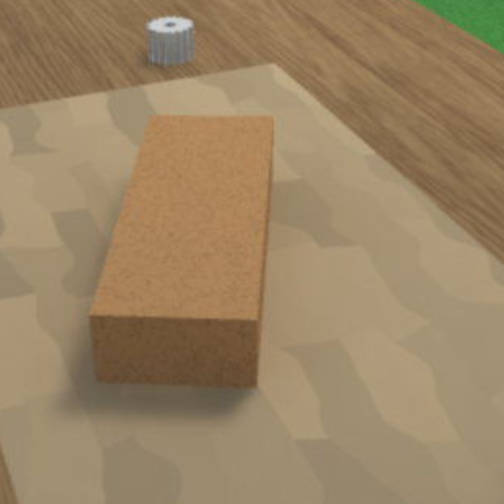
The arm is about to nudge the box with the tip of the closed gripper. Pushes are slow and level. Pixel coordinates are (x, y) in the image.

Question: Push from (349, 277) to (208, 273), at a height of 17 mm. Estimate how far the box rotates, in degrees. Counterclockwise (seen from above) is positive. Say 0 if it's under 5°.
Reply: -15
